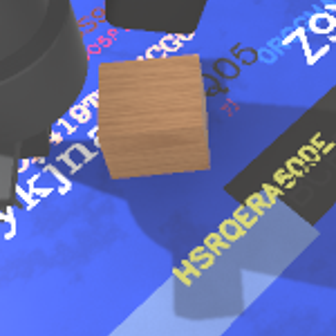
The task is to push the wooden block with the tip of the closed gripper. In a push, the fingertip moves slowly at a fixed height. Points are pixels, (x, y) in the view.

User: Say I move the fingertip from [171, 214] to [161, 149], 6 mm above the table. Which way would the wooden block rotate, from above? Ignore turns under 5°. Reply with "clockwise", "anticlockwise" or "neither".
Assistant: neither

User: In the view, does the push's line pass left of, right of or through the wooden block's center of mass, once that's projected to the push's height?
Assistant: Through it

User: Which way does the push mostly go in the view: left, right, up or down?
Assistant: up
